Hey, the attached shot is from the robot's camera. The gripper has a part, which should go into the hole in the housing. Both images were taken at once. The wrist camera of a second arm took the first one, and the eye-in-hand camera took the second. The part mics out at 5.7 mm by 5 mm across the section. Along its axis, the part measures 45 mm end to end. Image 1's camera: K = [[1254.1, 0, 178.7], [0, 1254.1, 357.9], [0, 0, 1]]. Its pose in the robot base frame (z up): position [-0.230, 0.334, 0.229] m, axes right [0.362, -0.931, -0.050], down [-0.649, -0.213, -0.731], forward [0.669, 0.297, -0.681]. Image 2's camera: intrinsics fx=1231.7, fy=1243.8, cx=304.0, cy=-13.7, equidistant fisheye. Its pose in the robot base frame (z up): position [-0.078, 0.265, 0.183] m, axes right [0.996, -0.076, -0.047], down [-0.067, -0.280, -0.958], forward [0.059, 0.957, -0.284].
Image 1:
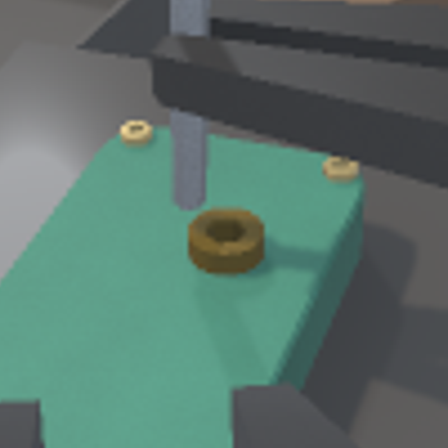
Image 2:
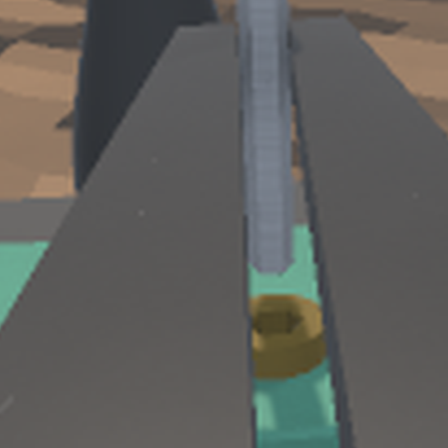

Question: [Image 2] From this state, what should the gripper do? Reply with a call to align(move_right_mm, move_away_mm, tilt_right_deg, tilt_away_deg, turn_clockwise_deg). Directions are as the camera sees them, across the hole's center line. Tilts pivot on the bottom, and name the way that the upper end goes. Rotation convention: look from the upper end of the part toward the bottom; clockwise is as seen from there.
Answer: align(-0.2, -6.4, -1, 2, -1)
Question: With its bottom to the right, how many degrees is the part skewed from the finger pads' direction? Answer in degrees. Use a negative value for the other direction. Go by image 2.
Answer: -1
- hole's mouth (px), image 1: (225, 230)
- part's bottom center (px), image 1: (189, 202)
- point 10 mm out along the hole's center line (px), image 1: (224, 179)
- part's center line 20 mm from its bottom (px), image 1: (189, 94)
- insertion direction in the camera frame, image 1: [0.05, 0.73, 0.68]
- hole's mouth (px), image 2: (273, 320)
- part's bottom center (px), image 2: (271, 265)
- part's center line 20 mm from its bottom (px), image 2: (266, 118)
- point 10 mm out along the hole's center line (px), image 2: (268, 247)
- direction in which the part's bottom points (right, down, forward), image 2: [0.02, 0.95, 0.32]
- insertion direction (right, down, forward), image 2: [0.05, 0.96, 0.28]
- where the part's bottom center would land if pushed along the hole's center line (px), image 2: (273, 293)
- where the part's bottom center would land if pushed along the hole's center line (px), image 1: (190, 222)
